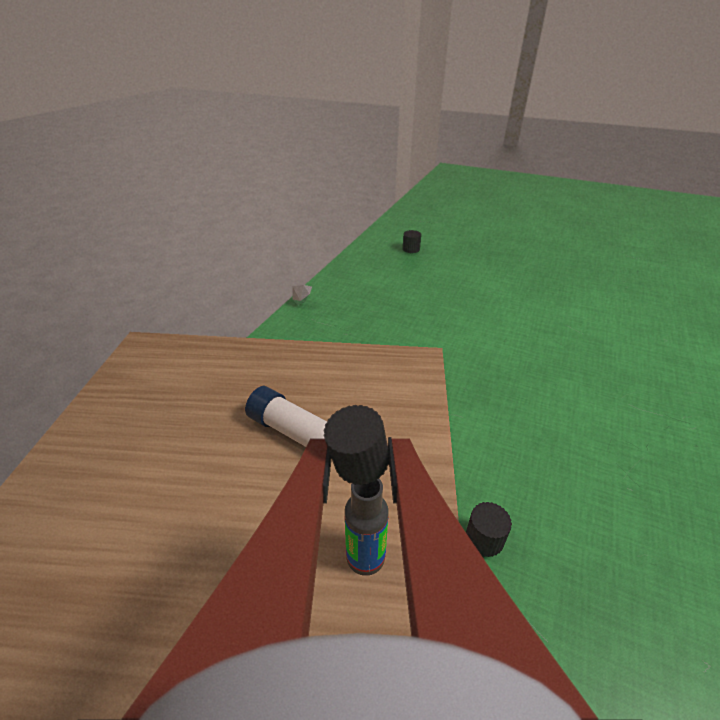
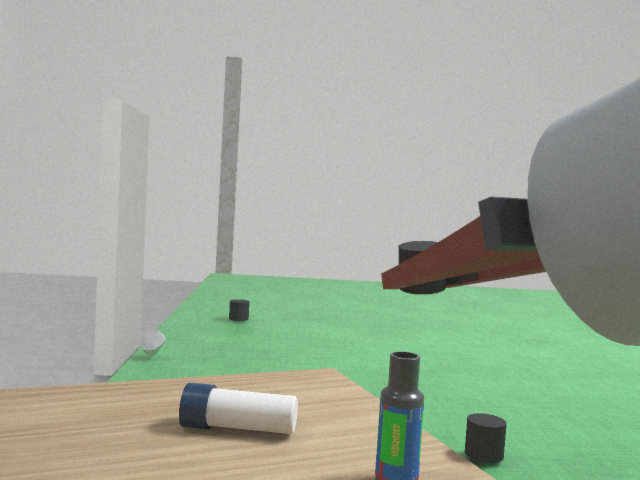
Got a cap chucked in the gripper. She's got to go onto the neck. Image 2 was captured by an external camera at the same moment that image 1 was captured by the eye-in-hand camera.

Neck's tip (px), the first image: (366, 486)
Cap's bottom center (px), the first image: (362, 459)
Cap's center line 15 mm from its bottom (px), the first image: (354, 433)
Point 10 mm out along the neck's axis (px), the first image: (367, 471)
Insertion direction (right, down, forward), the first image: [0.00, 0.77, 0.63]
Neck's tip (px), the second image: (405, 355)
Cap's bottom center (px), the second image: (422, 287)
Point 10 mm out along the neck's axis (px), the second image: (406, 332)
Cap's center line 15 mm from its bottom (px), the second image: (421, 252)
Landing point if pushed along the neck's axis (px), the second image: (416, 362)
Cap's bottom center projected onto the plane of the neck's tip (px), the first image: (361, 511)

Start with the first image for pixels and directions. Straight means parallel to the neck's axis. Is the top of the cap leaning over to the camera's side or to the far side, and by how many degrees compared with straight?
To the camera's side, 4 degrees.

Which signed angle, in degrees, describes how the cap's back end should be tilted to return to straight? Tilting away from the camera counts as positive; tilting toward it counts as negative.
+4°

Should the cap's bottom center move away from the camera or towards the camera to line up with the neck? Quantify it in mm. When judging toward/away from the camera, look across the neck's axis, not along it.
Away, 11.1 mm

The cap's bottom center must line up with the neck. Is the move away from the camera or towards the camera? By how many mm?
Away, 11.1 mm

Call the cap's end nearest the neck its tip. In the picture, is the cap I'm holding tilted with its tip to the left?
No

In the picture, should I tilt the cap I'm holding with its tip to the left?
Yes
